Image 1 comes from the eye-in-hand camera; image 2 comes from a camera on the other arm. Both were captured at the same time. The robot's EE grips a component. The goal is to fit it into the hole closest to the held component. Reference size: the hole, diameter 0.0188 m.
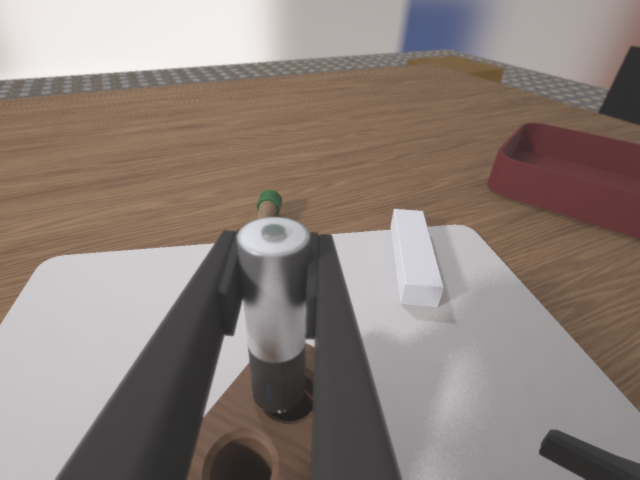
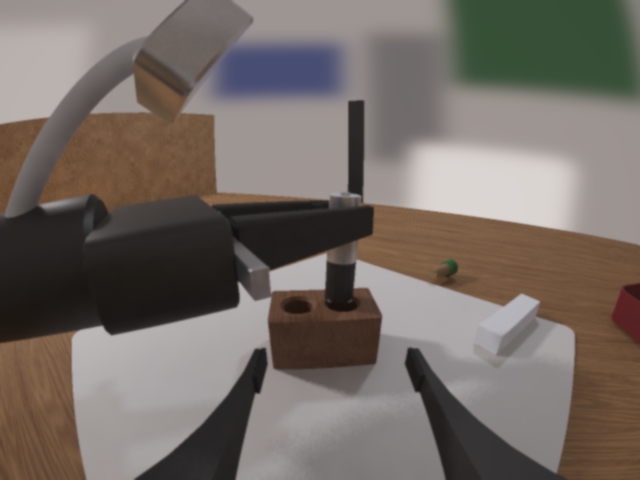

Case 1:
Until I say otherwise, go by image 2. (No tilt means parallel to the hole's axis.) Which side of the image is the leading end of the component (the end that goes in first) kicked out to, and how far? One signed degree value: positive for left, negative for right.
2°

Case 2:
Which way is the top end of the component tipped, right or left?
It's tipped right.

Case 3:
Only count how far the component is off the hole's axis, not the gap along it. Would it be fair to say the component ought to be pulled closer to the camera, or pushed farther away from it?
pulled

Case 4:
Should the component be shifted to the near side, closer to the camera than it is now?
Yes

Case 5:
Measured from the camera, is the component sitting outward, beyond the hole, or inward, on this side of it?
Outward

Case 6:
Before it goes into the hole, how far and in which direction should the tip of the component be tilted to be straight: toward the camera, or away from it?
2° away from the camera

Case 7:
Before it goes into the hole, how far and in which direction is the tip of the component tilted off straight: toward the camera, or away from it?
2° toward the camera

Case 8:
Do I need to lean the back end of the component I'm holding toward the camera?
Yes.

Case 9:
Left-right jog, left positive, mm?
-2.6 mm

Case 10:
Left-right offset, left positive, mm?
2.6 mm

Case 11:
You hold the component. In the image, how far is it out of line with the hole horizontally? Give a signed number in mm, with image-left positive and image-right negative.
+2.6 mm
